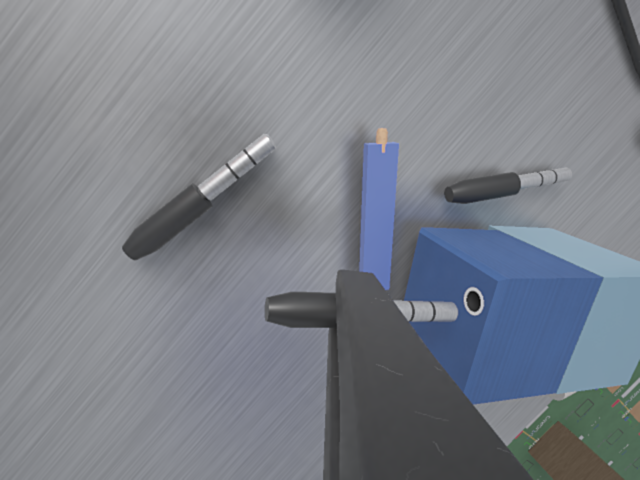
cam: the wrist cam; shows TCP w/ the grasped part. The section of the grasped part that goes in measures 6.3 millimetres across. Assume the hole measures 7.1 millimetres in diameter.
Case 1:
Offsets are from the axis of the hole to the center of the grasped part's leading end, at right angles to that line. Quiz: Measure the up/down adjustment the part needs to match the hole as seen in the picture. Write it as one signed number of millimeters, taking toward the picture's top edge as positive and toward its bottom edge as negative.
+3.1 mm
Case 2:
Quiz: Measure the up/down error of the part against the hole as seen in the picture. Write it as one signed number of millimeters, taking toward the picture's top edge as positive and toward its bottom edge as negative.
-3.1 mm
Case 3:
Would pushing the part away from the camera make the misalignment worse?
Yes
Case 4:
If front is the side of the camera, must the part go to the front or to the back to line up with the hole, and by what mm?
To the front, 1.9 mm.
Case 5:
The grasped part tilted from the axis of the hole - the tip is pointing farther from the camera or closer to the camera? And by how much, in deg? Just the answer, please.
1° farther
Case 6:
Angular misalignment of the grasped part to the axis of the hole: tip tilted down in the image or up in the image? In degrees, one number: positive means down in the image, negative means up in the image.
3
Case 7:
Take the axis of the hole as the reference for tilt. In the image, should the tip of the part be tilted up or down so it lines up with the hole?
up
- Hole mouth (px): (473, 301)
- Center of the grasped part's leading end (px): (453, 311)
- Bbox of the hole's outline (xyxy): [466, 290, 481, 312]
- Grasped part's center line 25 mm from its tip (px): (384, 310)
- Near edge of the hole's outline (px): (481, 300)
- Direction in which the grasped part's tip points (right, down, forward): [0.95, 0.07, 0.31]
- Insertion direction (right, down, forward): [0.95, 0.02, 0.31]
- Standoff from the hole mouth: 6.7 mm
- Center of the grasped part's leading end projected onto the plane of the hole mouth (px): (470, 311)
